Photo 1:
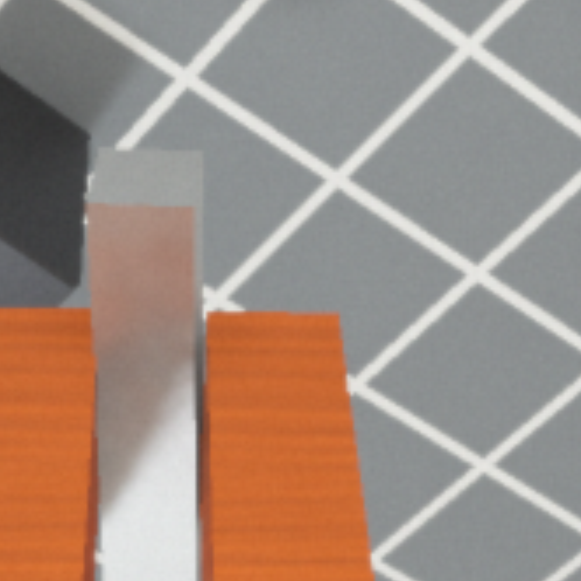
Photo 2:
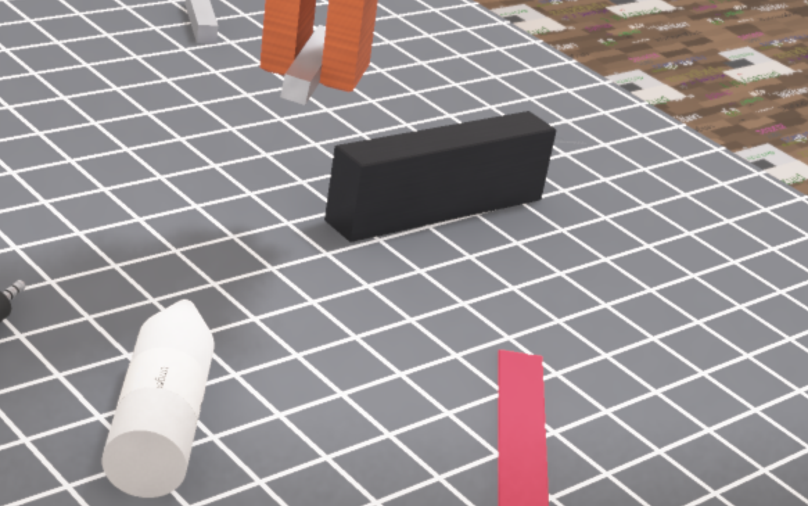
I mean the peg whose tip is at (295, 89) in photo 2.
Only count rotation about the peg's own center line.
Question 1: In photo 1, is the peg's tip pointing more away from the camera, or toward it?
Toward

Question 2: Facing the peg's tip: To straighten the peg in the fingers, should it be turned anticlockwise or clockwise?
Anticlockwise

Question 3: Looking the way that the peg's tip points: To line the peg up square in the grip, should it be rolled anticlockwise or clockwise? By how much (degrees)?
Clockwise, 5°
